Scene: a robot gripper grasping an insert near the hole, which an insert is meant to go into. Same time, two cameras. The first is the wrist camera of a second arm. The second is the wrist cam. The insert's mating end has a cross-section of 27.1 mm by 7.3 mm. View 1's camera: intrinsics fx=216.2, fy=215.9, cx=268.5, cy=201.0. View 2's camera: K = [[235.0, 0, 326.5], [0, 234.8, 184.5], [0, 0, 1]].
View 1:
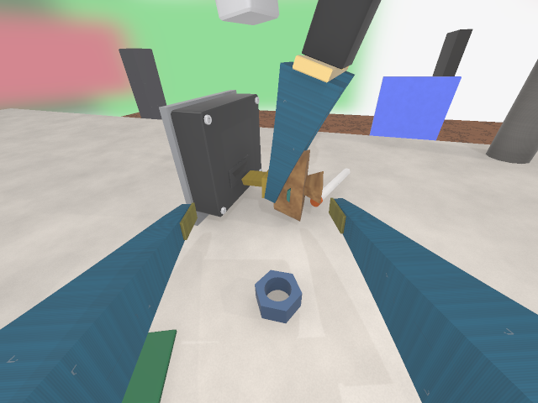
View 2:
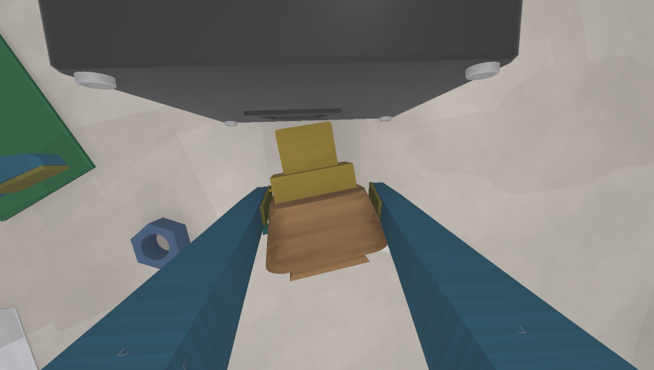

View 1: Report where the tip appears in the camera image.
(246, 178)

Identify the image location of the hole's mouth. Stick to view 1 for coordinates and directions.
(241, 170)

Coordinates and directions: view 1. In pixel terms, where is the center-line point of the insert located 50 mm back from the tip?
(296, 183)

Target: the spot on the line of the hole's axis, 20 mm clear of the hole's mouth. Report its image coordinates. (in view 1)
(260, 173)

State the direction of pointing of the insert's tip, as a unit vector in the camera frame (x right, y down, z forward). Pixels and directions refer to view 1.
[-0.97, -0.13, 0.19]

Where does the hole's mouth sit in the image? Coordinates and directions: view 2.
(294, 117)

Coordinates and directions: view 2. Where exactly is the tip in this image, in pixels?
(302, 126)

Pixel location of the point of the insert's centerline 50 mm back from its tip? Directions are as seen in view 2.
(320, 222)

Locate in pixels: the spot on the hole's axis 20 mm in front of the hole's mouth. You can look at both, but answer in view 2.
(297, 161)

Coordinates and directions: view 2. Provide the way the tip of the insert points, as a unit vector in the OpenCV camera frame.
[-0.17, -0.97, -0.17]

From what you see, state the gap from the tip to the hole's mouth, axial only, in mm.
3.0 mm

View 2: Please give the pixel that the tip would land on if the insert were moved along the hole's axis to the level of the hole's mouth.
(302, 119)

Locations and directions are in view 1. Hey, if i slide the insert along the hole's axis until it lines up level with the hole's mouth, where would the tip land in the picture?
(243, 177)

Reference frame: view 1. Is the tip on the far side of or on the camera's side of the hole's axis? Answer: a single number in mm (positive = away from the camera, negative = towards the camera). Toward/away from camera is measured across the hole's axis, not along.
6.6

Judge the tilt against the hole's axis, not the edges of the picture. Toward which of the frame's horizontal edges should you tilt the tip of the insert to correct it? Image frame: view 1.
Toward the top edge

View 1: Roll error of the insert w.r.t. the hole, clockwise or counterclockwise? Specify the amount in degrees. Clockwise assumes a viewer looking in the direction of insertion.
clockwise, 7°

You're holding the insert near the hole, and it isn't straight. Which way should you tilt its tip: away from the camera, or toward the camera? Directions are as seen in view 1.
away

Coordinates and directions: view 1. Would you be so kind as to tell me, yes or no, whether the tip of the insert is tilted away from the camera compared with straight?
No
